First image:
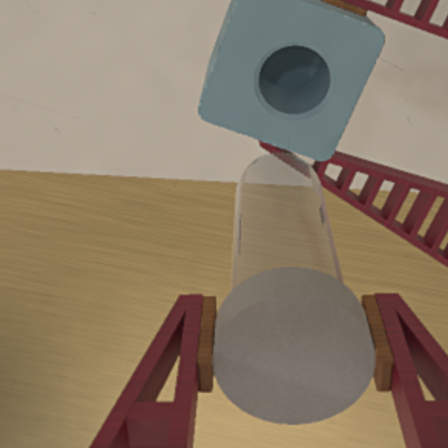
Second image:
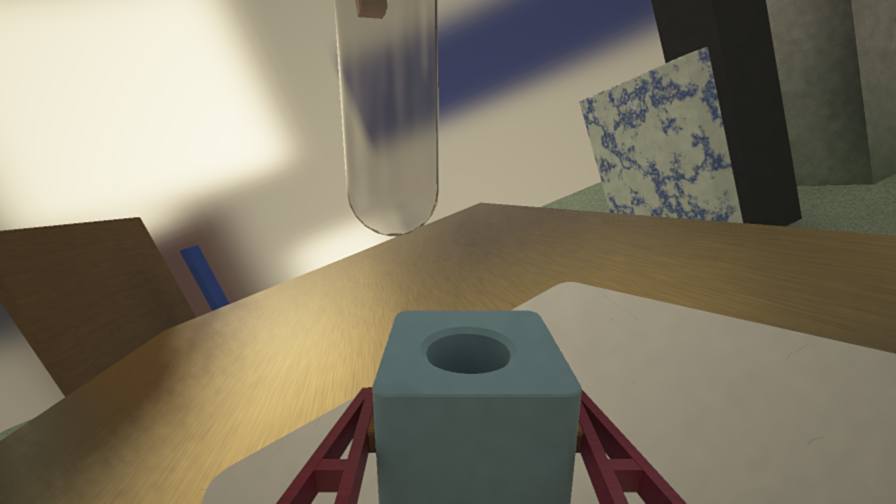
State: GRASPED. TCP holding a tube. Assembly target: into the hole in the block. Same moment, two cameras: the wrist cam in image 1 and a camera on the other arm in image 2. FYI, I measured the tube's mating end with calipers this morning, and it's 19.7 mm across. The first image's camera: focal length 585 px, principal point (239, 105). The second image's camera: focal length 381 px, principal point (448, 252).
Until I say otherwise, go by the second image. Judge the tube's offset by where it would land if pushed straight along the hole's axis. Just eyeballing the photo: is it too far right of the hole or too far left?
It's too far left.

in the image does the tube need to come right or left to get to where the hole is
right

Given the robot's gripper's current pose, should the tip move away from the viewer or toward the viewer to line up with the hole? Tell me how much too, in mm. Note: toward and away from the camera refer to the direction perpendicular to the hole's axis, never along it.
0.8 mm toward

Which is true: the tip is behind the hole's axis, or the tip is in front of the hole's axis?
Behind
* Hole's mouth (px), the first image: (294, 82)
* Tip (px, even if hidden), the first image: (277, 176)
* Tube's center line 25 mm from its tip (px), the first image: (282, 231)
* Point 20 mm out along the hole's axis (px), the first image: (301, 106)
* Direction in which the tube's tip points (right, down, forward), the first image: [0.02, -0.33, 0.94]
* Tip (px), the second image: (395, 234)
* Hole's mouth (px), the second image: (468, 347)
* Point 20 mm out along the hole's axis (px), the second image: (469, 267)
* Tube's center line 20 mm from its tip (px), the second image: (391, 141)
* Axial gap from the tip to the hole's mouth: 27.5 mm
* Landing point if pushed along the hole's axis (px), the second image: (399, 347)
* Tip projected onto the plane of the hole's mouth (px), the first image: (272, 133)

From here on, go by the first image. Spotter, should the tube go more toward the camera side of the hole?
Yes

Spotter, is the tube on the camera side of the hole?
No
